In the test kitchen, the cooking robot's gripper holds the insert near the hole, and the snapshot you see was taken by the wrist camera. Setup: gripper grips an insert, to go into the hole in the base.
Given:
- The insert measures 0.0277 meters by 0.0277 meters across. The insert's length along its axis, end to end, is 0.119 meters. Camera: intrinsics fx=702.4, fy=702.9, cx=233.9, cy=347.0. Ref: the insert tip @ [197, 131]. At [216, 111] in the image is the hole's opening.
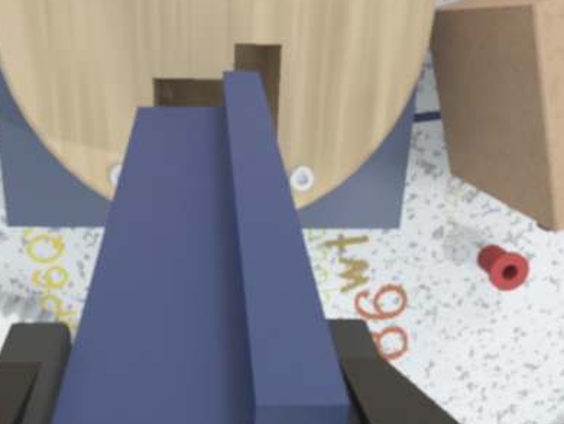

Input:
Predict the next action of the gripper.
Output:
Swing the insert's back end 10° toward the top of the picture, pivoting on its tip. Move the insert 4.8 mm right and 3.6 mm toward the top of the picture. Then slide it straight in.
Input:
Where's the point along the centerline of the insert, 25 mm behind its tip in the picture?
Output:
[197, 169]
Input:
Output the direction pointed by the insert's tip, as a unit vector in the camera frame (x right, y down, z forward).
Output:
[-0.04, -0.56, 0.82]
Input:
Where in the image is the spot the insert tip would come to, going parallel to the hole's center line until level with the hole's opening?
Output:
[197, 126]
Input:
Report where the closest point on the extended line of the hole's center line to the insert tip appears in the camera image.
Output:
[218, 115]
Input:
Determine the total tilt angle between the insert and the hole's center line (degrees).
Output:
10
